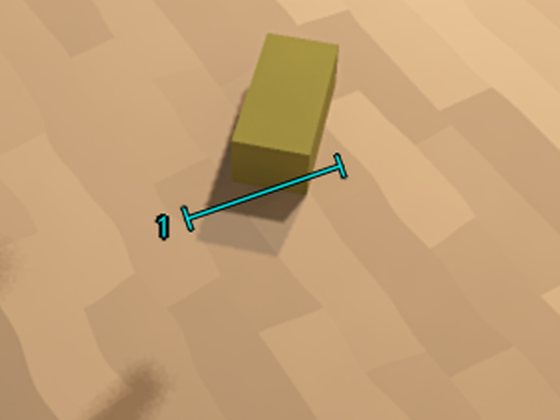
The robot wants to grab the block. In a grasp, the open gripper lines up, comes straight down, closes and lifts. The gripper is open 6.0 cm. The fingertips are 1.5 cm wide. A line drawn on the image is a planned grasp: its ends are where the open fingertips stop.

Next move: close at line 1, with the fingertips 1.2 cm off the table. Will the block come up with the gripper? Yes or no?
No
